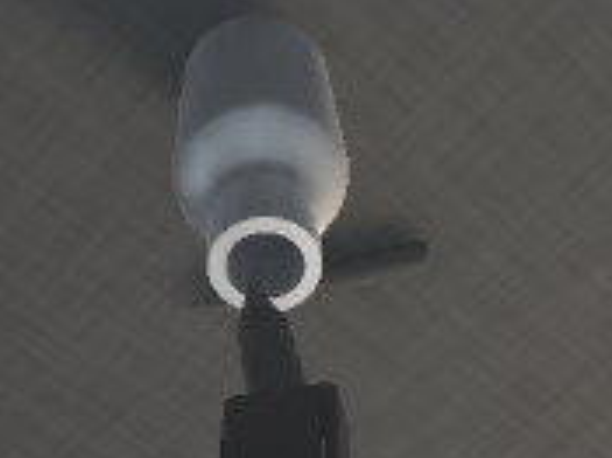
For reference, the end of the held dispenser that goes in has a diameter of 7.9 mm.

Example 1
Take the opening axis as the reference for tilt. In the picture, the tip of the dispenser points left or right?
left
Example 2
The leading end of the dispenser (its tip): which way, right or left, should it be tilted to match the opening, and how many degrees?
Right, 5°
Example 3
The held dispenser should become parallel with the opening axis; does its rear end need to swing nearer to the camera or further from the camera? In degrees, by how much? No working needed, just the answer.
7° further
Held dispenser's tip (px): (252, 285)
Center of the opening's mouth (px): (265, 266)
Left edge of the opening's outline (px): (224, 268)
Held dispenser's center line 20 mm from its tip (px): (265, 342)
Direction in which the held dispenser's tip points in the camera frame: [-0.15, -0.30, 0.94]
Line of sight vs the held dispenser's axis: 27°
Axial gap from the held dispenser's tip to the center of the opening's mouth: 6.8 mm
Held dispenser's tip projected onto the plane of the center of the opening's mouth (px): (251, 264)
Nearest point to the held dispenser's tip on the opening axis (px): (266, 287)
